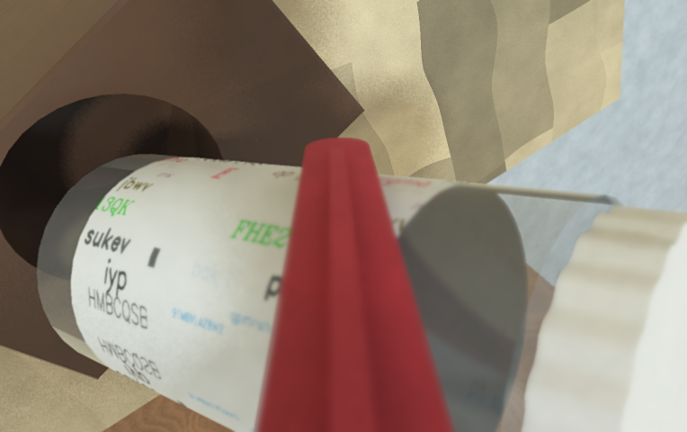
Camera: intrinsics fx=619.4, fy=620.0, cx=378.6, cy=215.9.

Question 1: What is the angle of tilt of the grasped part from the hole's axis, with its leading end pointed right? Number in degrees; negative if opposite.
-24
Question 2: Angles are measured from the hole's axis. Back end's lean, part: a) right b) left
a
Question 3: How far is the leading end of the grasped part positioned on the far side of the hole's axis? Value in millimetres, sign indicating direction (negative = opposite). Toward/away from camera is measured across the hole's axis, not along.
12.6
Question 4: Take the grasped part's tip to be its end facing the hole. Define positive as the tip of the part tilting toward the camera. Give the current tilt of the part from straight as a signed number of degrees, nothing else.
-16
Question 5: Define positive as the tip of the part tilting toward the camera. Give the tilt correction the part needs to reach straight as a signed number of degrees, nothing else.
16
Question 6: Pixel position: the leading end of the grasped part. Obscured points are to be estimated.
(143, 258)
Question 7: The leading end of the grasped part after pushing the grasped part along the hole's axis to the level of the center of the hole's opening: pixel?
(130, 228)
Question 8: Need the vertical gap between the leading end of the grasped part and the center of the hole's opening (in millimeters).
16.8
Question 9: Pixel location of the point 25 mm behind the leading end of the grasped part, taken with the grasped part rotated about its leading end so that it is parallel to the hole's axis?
(167, 311)
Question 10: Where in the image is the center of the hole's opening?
(120, 195)
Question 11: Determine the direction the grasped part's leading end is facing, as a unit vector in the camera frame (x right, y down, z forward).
[-0.78, -0.11, 0.61]
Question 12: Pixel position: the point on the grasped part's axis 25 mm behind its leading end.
(194, 272)
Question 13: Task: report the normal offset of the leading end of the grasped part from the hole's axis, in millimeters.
12.7
